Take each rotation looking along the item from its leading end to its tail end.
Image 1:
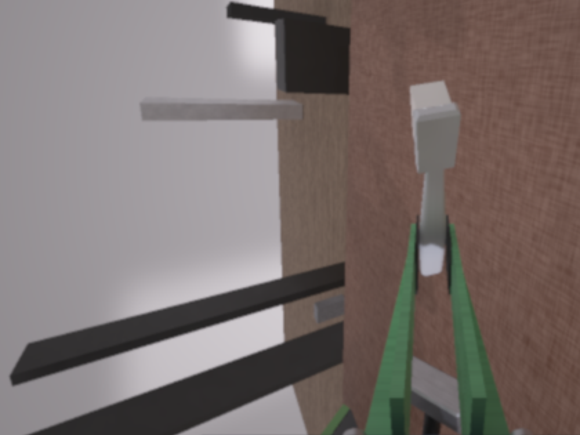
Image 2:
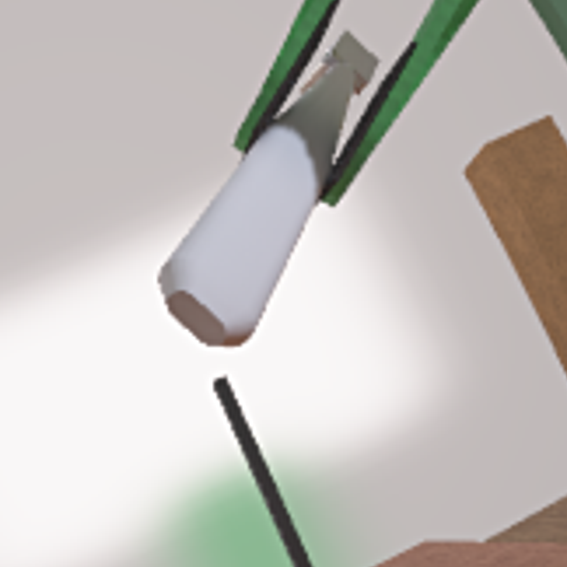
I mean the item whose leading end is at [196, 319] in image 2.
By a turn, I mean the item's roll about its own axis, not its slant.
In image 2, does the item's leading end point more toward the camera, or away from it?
toward
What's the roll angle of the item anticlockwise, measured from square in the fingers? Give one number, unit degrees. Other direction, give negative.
-13
